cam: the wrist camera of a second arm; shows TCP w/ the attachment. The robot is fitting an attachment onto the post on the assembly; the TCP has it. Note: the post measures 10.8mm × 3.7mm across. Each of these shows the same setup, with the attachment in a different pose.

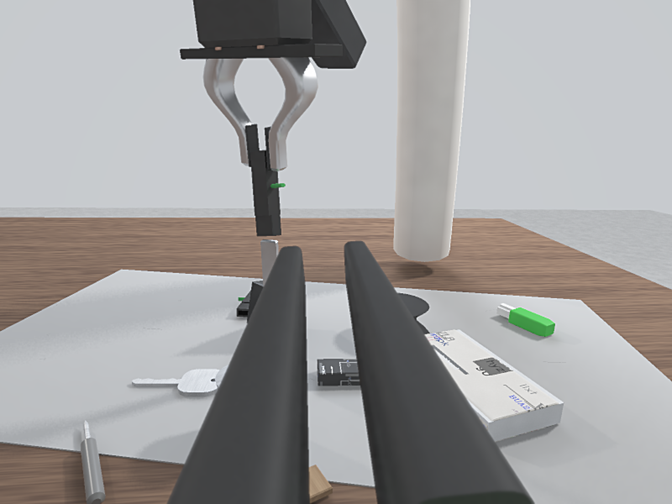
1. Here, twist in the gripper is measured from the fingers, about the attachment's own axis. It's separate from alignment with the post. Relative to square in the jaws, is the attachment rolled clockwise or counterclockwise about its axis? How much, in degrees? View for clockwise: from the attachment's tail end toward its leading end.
Clockwise, 1°

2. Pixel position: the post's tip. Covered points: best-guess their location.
[269, 240]

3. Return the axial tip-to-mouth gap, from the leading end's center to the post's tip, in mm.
3 mm

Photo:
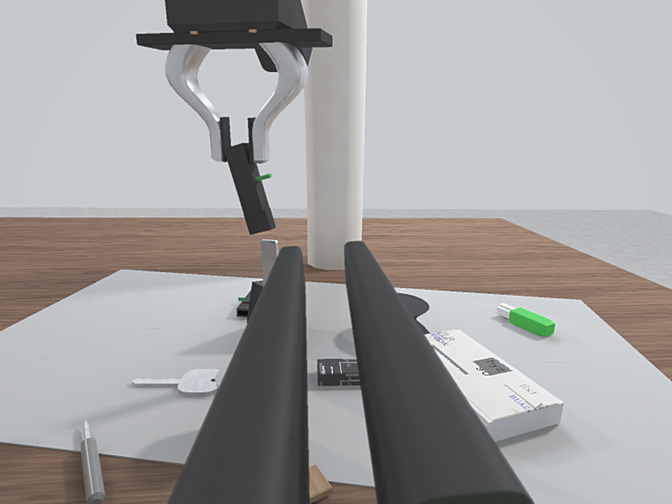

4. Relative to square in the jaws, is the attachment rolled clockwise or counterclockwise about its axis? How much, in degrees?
Clockwise, 1°

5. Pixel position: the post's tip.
[269, 240]

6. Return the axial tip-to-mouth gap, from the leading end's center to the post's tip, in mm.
9 mm

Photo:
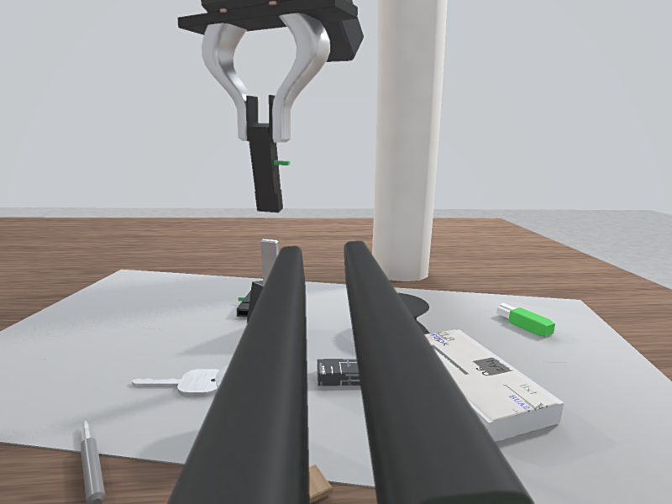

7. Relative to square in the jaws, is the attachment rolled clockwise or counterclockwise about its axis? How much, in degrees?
Counterclockwise, 15°

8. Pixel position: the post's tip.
[269, 240]

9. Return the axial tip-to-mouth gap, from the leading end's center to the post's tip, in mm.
19 mm

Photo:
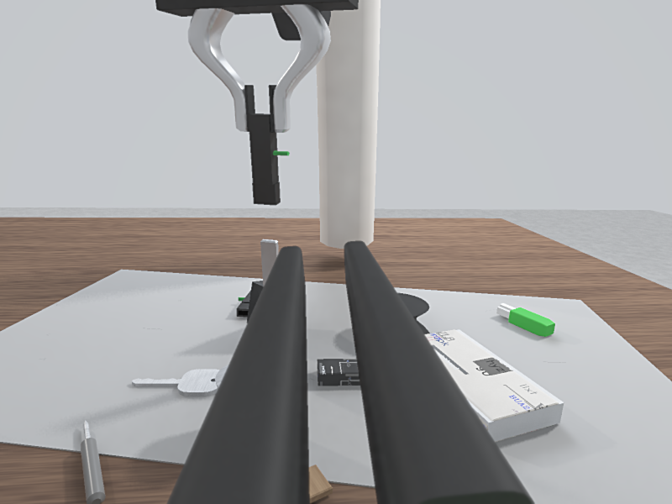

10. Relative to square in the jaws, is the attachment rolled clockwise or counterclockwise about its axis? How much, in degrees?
0°

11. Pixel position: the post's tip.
[269, 240]

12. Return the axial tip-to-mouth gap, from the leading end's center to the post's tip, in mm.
25 mm

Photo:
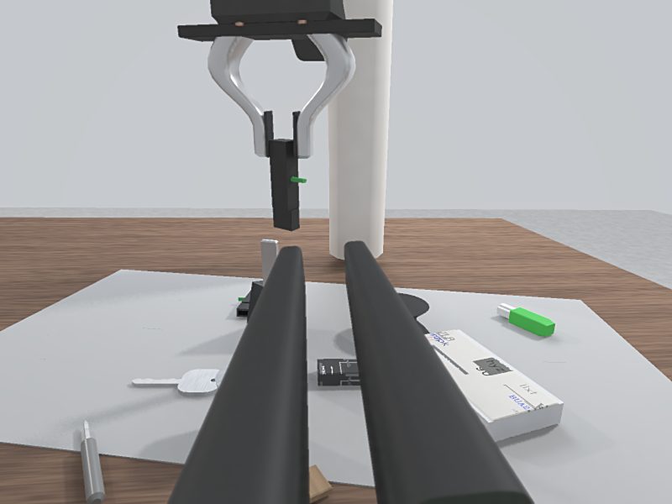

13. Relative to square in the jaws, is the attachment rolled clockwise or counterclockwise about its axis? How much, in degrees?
Clockwise, 21°

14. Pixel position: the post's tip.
[269, 240]

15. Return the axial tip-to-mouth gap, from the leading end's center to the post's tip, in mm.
11 mm

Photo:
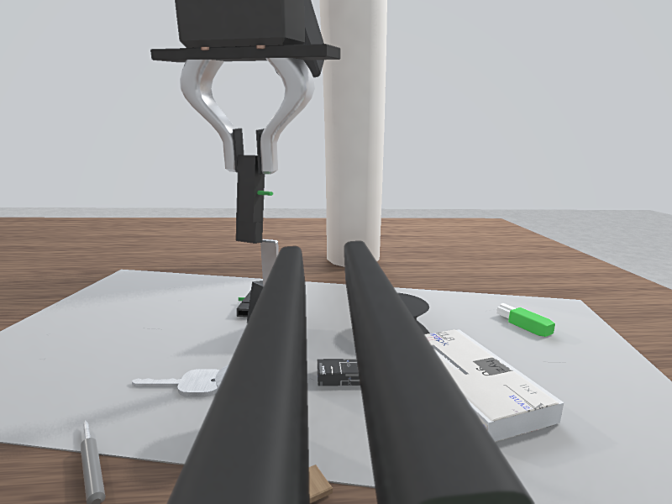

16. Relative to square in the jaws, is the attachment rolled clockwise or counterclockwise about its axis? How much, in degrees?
Clockwise, 8°

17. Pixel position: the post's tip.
[269, 240]

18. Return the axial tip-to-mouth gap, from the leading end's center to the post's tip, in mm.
1 mm

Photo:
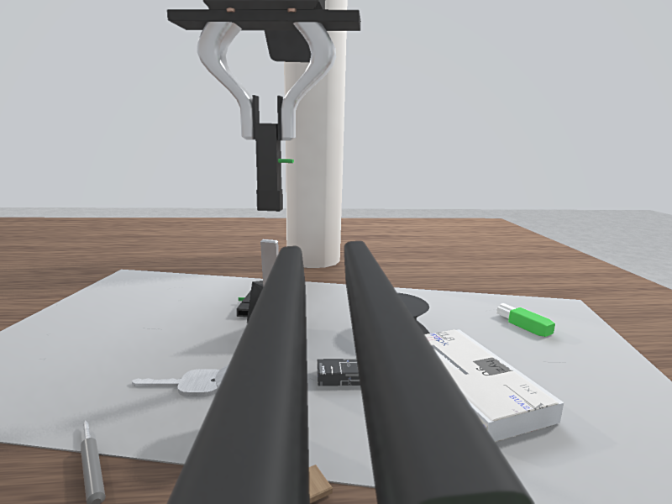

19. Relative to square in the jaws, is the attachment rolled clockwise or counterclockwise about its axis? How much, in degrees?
Clockwise, 3°

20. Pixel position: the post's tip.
[269, 240]

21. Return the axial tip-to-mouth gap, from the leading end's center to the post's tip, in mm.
19 mm

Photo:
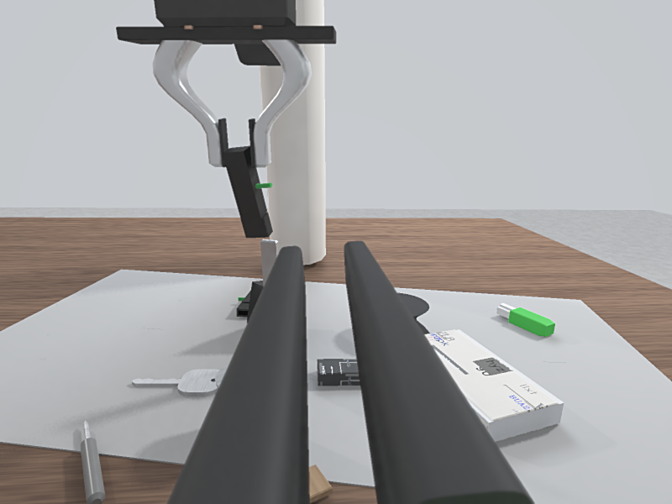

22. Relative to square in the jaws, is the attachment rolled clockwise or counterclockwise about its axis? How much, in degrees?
Clockwise, 9°

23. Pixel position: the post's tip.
[269, 240]

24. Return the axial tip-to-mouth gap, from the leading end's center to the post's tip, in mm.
8 mm
